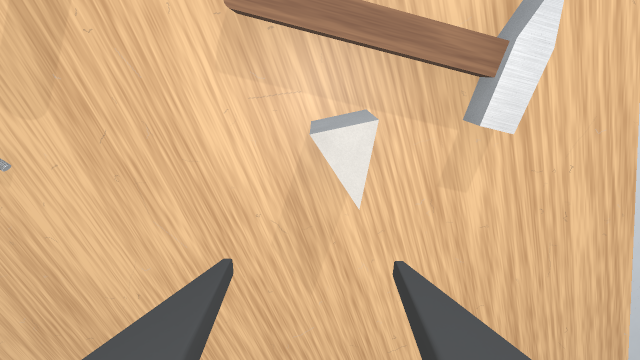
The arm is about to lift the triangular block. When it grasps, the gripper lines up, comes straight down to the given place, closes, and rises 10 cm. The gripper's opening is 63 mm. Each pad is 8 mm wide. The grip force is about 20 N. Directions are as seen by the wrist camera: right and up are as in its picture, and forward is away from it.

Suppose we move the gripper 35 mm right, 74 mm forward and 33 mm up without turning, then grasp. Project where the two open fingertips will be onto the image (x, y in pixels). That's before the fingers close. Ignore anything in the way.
(321, 181) and (419, 183)

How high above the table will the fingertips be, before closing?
17 mm

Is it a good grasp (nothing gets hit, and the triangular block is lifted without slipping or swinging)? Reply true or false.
true

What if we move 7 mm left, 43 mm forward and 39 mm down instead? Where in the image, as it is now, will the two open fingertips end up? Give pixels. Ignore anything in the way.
(243, 315) and (360, 316)

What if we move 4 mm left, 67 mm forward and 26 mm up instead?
(258, 191) and (360, 193)
